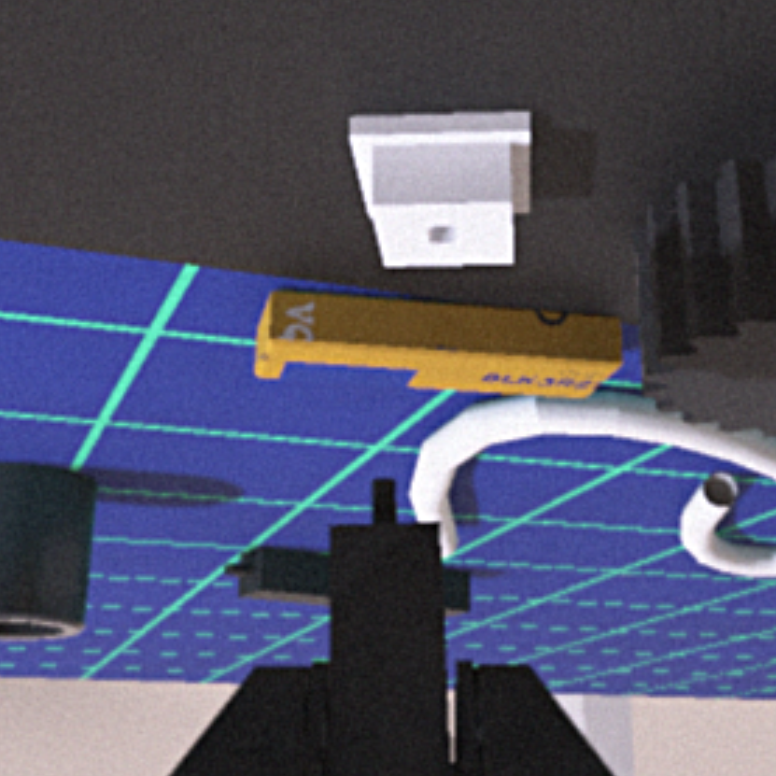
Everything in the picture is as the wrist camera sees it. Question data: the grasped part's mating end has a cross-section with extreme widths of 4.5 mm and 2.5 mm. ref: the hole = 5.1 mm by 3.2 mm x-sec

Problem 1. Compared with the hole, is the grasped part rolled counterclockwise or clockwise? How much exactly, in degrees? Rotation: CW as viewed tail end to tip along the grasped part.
Unclear from this view: probably between 25° clockwise and 4° counterclockwise. I'd look again from closer, or from another side.
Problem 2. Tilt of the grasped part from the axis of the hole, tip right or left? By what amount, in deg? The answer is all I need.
2° left
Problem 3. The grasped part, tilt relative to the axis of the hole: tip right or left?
left
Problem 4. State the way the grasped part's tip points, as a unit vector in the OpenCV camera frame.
[-0.05, -0.85, 0.52]
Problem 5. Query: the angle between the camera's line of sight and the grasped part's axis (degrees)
69
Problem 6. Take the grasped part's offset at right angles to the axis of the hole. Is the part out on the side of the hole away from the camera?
Yes
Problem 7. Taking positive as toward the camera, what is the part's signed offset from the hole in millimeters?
-3.5 mm
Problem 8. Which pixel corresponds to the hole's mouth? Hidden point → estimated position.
(445, 235)
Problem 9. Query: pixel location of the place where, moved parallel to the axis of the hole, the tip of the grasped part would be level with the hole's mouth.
(386, 248)
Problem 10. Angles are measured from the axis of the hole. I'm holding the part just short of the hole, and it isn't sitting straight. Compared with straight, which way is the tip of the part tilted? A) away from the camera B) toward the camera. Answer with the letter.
A
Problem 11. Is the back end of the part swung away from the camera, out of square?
No
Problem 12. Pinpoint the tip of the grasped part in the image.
(383, 485)
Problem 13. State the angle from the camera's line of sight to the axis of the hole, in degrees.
67
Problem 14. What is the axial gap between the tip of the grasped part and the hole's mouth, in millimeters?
25.3
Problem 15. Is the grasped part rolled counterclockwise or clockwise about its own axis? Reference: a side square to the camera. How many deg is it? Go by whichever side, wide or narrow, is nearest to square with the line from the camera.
Hard to tell from this view: probably between 23° clockwise and 6° counterclockwise. A closer look or another angle would help.
